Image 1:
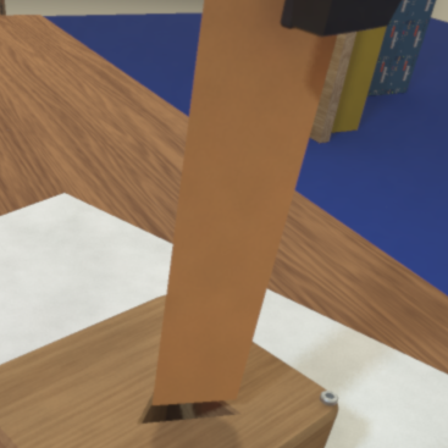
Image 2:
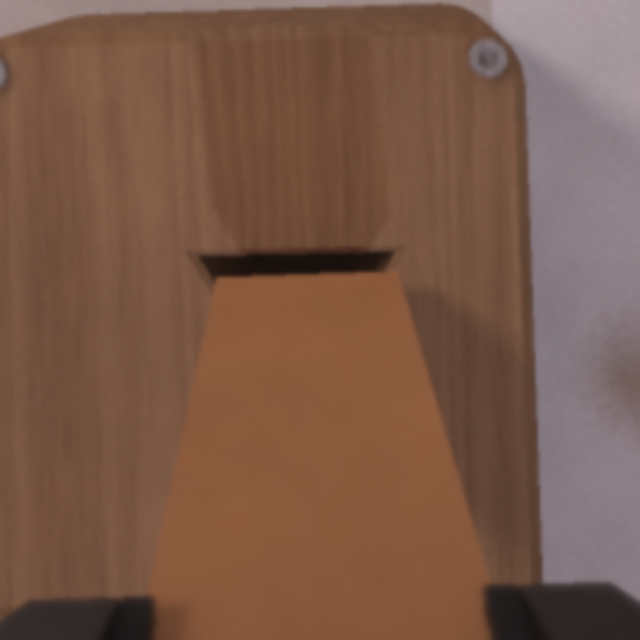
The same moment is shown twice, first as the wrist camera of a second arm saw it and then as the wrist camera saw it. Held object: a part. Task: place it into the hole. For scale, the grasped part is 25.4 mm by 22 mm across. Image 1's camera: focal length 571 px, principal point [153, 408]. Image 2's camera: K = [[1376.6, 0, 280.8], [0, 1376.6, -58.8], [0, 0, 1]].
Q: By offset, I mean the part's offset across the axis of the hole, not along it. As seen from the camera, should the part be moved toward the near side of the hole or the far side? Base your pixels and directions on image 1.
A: far
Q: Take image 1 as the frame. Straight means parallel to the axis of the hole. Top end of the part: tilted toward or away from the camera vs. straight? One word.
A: toward
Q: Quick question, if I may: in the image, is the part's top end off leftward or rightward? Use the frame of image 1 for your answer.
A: It is off 2° rightward.
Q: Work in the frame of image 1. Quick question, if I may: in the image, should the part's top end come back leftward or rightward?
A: It should come back 2° leftward.
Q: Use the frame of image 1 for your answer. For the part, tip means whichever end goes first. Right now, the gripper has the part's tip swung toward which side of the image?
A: Left
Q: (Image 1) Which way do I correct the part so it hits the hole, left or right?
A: left
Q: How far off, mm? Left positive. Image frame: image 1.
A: -1.3 mm
